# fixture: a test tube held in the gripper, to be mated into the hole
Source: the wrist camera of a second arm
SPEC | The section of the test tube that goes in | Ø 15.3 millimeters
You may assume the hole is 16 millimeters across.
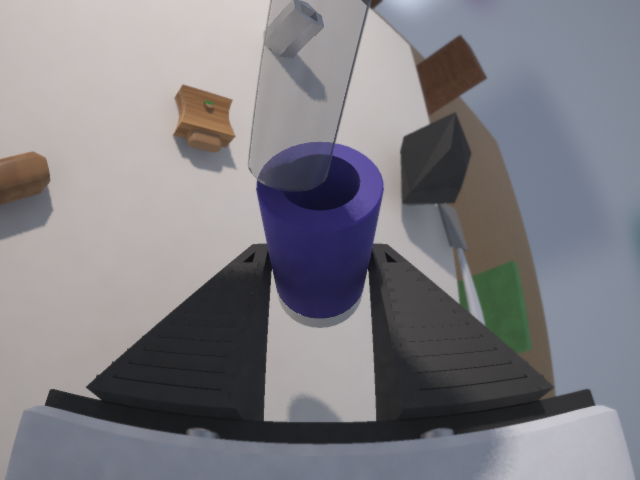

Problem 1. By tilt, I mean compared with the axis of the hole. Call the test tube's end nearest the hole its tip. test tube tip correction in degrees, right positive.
12
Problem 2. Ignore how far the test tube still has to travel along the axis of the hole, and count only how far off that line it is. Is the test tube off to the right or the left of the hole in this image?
The left
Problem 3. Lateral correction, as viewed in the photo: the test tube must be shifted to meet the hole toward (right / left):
Right
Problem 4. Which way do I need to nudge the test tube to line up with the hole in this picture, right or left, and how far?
Right, 6.3 mm
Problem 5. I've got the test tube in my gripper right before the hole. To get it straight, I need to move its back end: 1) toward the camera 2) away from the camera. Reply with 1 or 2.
1
